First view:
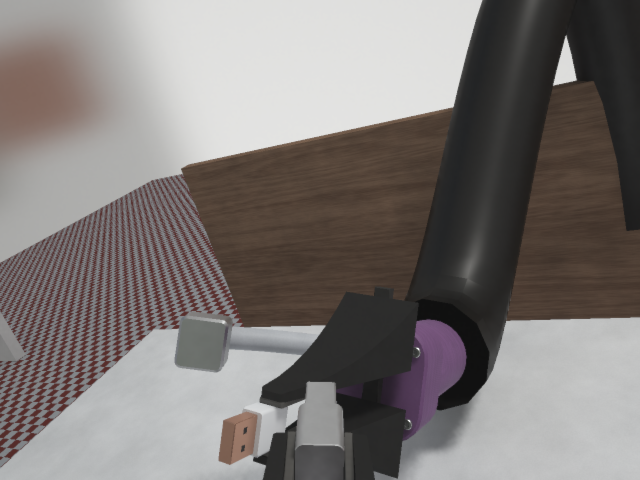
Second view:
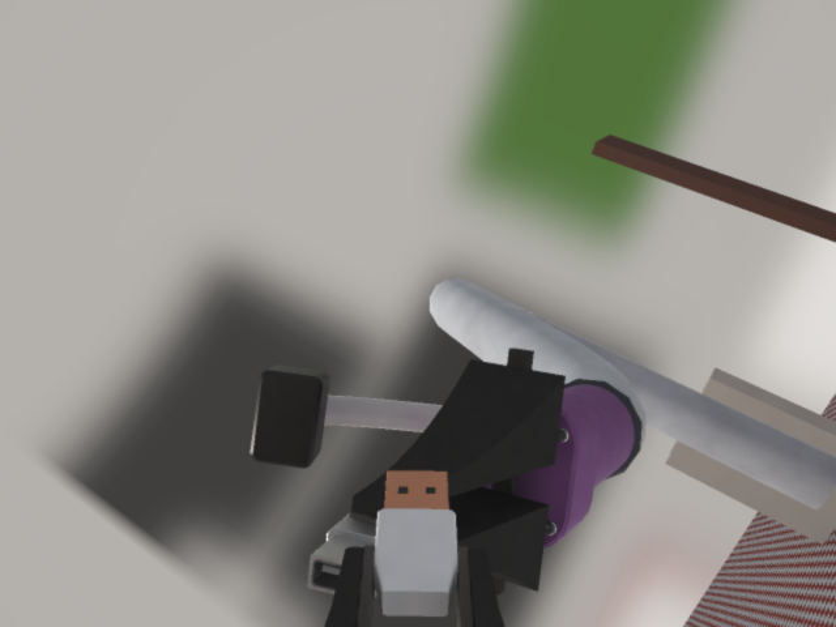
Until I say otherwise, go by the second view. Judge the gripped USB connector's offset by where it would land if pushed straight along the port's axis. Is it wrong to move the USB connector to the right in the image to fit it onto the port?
Yes
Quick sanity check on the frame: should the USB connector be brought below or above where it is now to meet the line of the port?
Below
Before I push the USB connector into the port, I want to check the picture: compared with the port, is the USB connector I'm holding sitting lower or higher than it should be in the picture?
higher
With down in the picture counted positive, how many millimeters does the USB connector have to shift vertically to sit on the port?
24.9 mm
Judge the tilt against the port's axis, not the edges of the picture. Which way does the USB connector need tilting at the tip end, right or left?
Right
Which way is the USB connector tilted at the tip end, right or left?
Left
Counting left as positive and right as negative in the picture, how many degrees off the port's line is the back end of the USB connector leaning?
-13°
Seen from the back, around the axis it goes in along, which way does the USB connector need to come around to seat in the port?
Clockwise
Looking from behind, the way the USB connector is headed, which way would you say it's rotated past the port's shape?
Counterclockwise.
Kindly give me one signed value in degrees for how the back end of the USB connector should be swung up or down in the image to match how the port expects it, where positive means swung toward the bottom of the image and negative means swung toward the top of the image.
-28°
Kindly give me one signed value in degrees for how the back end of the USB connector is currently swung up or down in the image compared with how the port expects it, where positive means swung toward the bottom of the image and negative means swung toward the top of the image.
+28°
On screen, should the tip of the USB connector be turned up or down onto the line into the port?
down
